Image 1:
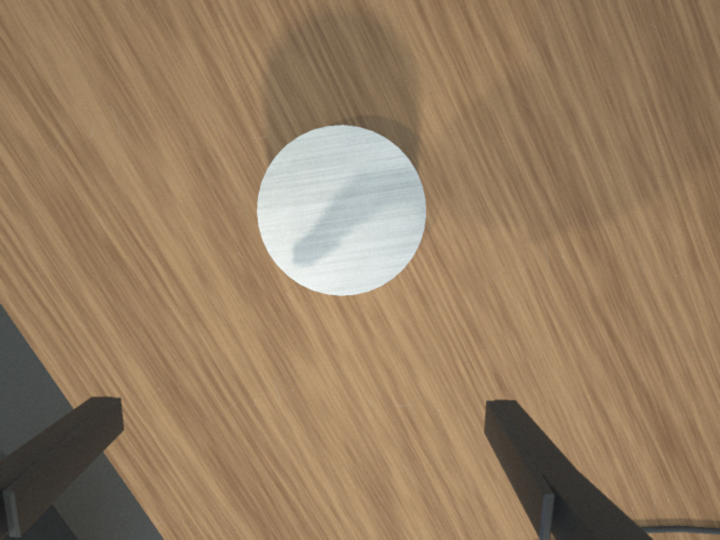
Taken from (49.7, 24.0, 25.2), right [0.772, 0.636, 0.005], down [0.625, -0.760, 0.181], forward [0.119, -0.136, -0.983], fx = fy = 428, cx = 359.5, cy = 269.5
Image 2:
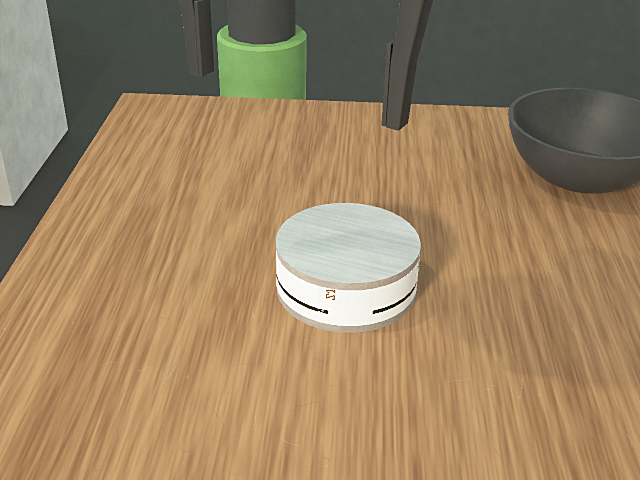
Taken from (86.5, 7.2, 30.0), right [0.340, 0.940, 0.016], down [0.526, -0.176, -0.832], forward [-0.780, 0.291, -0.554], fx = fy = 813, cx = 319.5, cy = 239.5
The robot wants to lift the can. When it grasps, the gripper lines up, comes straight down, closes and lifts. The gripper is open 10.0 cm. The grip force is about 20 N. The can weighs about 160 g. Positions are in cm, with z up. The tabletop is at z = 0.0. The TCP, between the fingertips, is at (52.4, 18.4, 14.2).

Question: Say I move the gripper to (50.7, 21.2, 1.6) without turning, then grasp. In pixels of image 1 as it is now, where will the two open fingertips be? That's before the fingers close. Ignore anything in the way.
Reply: (250, 242) and (430, 244)

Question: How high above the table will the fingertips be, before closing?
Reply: 1.6 cm

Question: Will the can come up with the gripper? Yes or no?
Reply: Yes

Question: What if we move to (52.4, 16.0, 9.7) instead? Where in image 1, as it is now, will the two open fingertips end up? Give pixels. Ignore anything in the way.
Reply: (151, 397) and (409, 399)

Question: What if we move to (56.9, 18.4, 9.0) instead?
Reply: (284, 412) and (528, 414)

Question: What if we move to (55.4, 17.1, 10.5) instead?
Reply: (225, 434) and (492, 436)
